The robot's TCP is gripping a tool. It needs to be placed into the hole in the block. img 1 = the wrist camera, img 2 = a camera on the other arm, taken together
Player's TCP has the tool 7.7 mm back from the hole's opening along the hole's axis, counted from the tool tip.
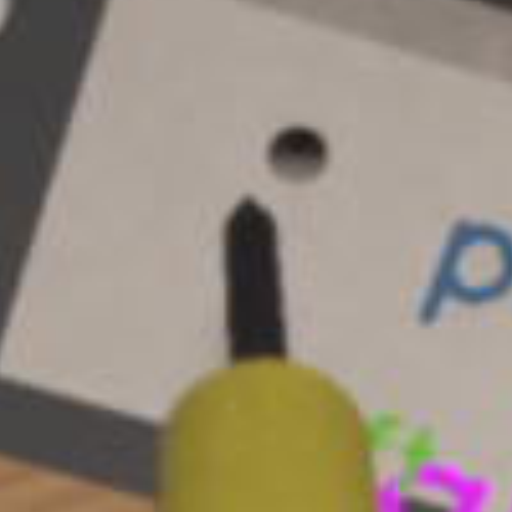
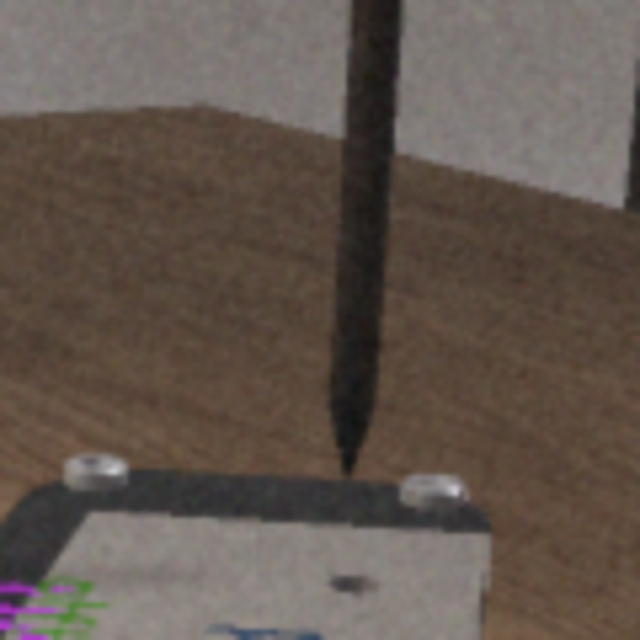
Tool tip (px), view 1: (247,198)
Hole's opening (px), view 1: (297,154)
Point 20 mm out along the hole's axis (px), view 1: (296,267)
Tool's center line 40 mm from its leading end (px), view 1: (265,468)
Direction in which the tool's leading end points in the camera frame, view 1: [0.01, -0.46, 0.89]
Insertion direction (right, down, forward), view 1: [0.05, -0.46, 0.89]
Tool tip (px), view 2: (347,477)
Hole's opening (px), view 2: (354,584)
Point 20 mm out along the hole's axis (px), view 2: (367,328)
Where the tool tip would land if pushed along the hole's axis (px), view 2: (342,571)
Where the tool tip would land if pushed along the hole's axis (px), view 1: (250,157)
